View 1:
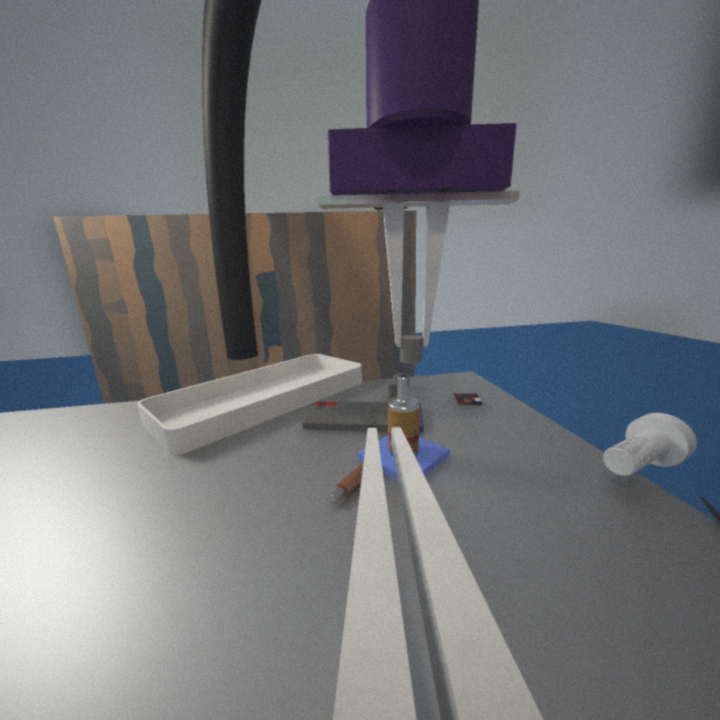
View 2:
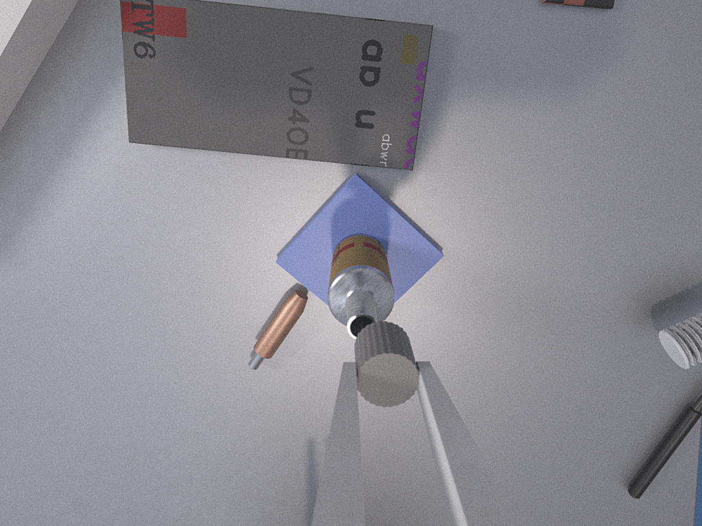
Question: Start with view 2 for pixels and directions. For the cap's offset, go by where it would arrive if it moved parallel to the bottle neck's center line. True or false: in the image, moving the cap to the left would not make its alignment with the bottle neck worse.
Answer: True

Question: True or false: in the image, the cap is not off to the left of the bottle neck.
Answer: True

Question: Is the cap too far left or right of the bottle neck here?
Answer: right
